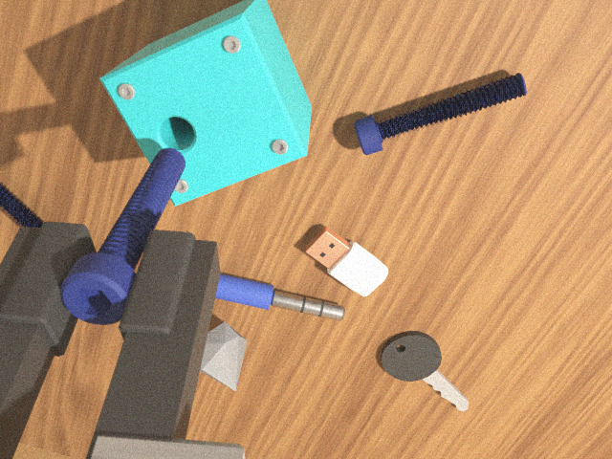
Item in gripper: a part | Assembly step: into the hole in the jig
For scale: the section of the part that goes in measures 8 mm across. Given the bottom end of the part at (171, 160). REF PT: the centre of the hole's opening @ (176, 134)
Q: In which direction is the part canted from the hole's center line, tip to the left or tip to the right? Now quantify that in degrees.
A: 1° right
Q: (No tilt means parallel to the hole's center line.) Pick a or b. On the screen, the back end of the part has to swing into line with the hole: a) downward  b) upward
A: b
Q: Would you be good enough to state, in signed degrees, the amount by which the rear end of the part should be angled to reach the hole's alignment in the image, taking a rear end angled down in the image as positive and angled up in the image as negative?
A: -6°
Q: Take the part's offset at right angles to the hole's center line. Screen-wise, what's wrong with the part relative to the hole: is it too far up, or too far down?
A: It's too far down on the screen.
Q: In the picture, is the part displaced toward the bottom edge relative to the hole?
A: Yes
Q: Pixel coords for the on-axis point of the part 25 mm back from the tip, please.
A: (142, 212)
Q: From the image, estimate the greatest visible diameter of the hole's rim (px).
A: 37
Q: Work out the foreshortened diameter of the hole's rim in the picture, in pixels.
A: 32
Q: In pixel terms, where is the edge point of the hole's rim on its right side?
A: (193, 134)
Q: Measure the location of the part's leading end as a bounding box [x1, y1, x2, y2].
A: [156, 147, 185, 174]
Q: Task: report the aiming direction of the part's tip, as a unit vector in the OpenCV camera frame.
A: [0.06, -0.56, 0.83]
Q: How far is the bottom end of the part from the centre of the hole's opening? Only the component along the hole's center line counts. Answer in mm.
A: 8.7 mm
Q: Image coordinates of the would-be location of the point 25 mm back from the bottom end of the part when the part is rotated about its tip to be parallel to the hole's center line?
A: (143, 203)
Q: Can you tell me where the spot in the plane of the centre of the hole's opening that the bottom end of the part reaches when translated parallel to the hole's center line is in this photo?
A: (178, 148)
